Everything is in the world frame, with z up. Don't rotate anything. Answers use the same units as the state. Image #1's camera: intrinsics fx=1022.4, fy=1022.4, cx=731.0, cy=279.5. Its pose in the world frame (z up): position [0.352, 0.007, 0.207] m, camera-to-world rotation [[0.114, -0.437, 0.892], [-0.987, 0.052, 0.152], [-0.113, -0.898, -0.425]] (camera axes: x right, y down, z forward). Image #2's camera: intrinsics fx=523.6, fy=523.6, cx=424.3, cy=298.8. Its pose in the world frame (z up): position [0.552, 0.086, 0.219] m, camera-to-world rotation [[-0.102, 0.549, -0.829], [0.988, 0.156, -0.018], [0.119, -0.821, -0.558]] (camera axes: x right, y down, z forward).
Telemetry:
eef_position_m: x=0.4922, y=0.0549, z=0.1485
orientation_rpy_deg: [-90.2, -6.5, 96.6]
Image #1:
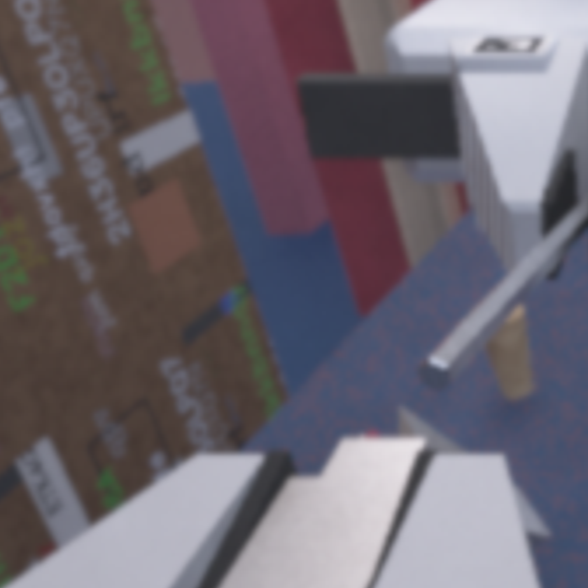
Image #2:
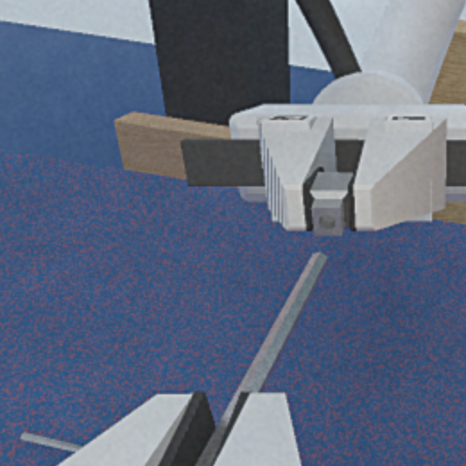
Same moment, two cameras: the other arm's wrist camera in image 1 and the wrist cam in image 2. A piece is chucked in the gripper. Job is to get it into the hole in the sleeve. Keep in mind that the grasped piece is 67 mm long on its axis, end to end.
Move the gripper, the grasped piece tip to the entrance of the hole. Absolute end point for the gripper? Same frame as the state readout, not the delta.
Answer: x=0.4734, y=0.0516, z=0.1487

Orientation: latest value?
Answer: [-90.2, -6.5, 96.6]
